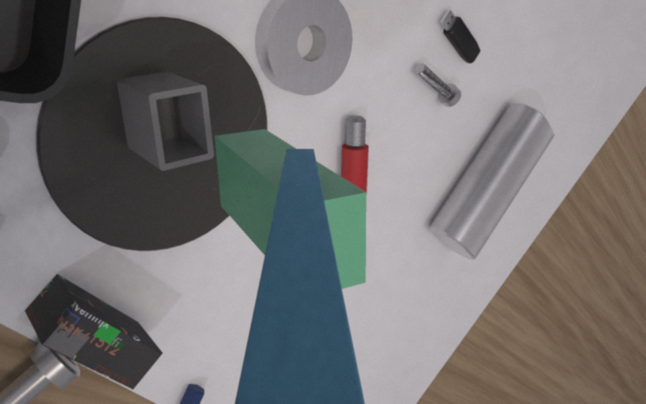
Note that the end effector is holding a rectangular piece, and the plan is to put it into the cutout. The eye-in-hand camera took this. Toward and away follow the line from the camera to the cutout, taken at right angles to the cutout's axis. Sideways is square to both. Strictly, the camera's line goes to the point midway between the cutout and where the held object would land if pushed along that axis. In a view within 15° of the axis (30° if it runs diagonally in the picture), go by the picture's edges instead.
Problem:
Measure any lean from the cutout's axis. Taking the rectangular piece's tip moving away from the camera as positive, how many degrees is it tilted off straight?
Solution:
10°

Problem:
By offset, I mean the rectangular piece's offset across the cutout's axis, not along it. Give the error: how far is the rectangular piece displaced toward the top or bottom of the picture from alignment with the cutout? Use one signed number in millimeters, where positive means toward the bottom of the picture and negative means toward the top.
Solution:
+2.2 mm

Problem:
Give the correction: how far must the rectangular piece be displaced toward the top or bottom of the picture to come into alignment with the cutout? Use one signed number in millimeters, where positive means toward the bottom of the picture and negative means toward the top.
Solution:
-2.2 mm

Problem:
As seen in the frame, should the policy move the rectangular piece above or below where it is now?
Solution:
Above

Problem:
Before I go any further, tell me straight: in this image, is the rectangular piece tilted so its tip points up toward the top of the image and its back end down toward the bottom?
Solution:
Yes

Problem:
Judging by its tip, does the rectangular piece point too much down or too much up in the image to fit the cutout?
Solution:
up

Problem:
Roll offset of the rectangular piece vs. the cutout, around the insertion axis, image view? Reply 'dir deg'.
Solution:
cw 2

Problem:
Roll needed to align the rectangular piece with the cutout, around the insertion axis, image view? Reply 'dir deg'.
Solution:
ccw 2

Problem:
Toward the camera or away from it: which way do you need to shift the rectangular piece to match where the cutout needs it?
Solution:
Toward

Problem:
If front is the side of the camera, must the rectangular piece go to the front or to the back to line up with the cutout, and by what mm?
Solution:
To the front, 1.8 mm.
